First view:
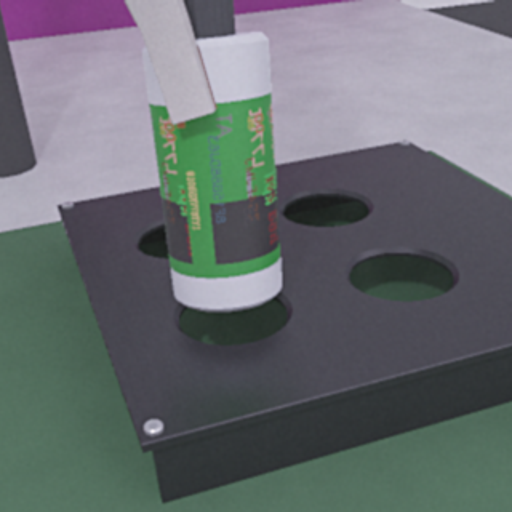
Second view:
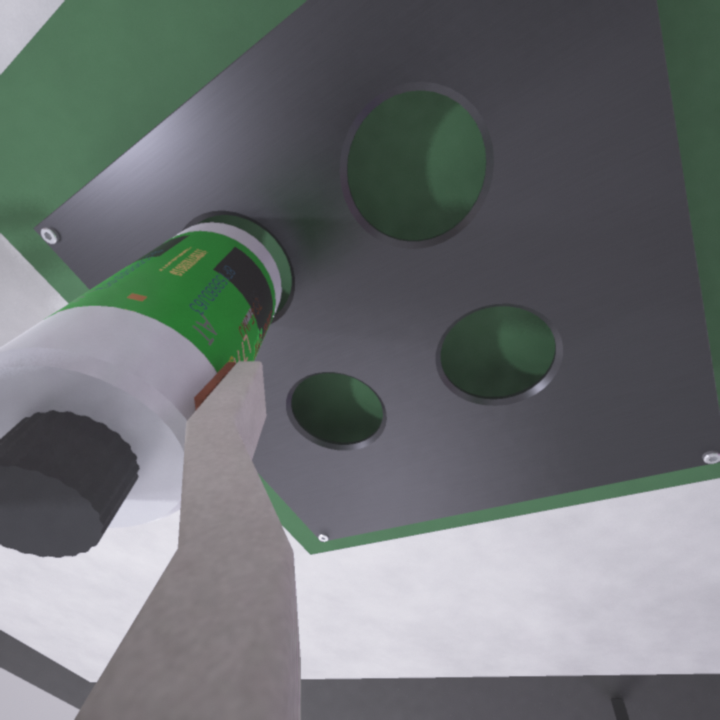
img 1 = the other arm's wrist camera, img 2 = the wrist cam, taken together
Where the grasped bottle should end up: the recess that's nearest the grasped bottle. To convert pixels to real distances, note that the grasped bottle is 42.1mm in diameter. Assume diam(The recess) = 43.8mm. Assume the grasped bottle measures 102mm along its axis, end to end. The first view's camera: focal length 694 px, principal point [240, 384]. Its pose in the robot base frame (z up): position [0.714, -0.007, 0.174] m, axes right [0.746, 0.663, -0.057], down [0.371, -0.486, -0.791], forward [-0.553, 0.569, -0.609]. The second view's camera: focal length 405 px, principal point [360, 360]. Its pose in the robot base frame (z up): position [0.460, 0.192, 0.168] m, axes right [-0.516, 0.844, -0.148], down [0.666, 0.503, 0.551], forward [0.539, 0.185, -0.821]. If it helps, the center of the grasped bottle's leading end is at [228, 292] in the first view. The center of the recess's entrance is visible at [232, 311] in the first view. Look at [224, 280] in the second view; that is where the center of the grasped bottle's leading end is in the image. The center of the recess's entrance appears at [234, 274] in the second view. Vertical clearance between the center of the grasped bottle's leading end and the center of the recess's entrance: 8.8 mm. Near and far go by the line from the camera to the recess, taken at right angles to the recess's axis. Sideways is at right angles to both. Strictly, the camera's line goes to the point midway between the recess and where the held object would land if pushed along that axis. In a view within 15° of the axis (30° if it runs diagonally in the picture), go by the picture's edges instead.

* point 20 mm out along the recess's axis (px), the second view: [211, 296]
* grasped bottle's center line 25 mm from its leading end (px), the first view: [222, 229]
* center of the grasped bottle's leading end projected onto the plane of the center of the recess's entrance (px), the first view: [229, 311]
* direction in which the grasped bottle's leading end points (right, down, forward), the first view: [0.08, 0.87, 0.48]
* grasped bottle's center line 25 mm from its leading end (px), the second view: [201, 308]
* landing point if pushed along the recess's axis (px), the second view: [234, 271]
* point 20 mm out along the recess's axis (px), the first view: [229, 266]
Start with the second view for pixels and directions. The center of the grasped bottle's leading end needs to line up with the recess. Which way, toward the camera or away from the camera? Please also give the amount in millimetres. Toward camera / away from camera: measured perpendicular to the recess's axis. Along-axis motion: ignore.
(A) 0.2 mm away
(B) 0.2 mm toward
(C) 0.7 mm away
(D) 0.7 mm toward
C
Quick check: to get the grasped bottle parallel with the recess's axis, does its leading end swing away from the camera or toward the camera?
toward
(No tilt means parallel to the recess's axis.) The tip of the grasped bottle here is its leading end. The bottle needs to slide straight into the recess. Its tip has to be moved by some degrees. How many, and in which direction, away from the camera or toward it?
8 degrees, toward the camera.
